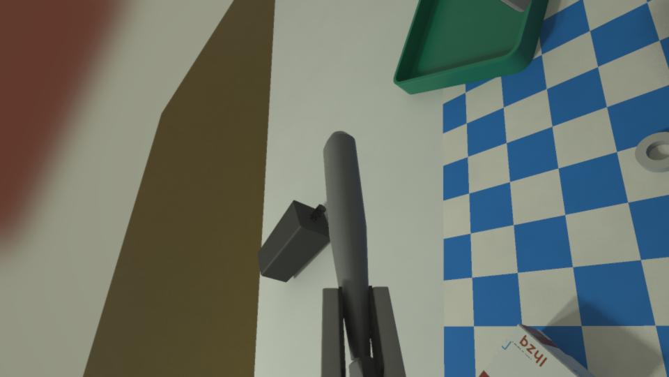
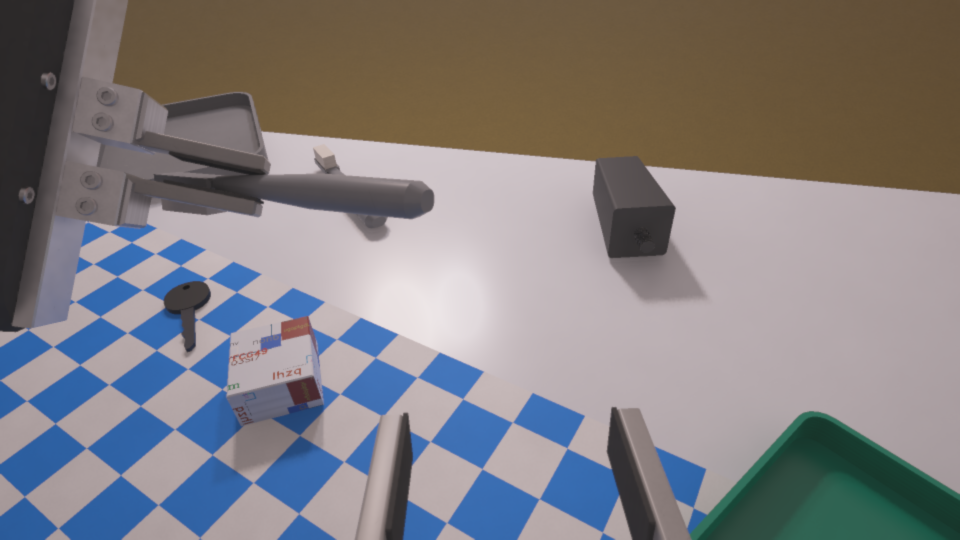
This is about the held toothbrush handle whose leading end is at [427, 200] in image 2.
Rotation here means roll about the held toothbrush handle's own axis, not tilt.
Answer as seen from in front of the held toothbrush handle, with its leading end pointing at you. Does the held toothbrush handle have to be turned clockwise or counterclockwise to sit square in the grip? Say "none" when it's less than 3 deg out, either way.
clockwise

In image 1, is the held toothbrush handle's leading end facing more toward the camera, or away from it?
away

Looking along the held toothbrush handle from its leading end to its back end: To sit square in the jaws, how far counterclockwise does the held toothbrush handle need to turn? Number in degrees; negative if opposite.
-17

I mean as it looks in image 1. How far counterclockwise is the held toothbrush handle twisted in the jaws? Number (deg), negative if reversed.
-17
